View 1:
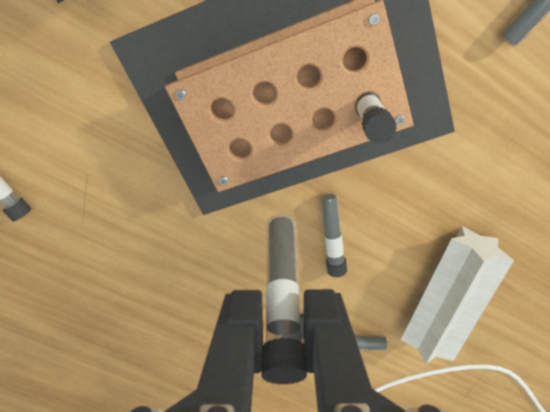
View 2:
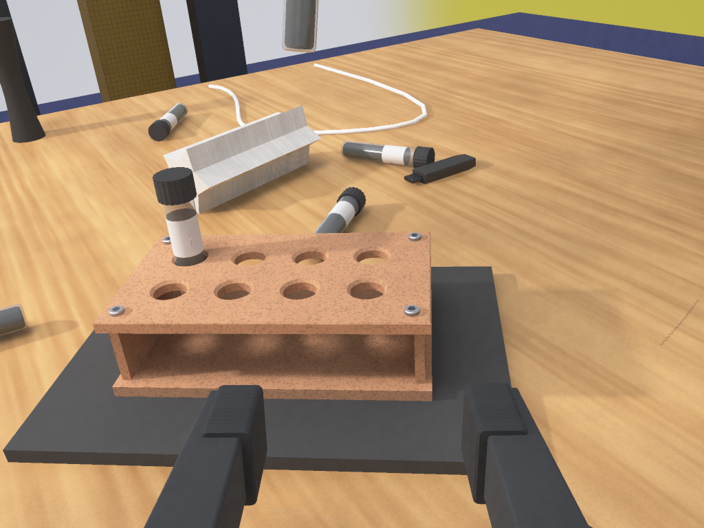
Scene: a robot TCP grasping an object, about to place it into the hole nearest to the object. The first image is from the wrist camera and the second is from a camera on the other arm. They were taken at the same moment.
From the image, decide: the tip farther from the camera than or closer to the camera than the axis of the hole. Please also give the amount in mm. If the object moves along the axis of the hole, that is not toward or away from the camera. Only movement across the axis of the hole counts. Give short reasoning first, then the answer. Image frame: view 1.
View 1: tip at x=281, y=222, hole at x=280, y=135
View 2: tip at x=298, y=50, hole at x=310, y=256
Let g be the gap along the axis, d the offset away from view 1's camera, and s the offset to the right in view 1
s ≈ -0.2 mm
In view 1 it looks 30.5 mm out along the axis: 0.37 g + 0.93 d = 30.5
In view 2 it looks 61.2 mm out along the axis: 0.88 g + 0.4 d + 0.25 s = 61.2
Solving: g = 66.8 mm, d = 6.2 mm
Answer: 6.2 mm farther
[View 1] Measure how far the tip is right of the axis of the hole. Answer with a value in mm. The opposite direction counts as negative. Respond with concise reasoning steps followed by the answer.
Tip at x=281, y=222, hole at x=280, y=135
Gap along the axis ≈ 66.7 mm
Pushed straight in, it lands at x=280, y=147
Its miss has a component of 0.4 px left
Scale that way ≈ 2.1 px/mm
Offset = 0.4 / 2.1 = 0.2 mm
Answer: -0.2
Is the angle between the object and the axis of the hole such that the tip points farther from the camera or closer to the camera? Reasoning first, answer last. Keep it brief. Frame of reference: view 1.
If it were straight, the object would be seen about 32° from end-on
It's seen about 51° from end-on
Its back end leans 51 - 32 = 19° farther from the camera, so its tip points closer to the camera
Answer: Closer
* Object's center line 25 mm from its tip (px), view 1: x=282, y=282
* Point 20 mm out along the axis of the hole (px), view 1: x=281, y=152
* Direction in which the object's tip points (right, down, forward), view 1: [-0.01, -0.75, 0.66]
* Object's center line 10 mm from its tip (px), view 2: x=300, y=15
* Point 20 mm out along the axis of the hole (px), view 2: x=304, y=202
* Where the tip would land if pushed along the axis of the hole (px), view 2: x=319, y=248
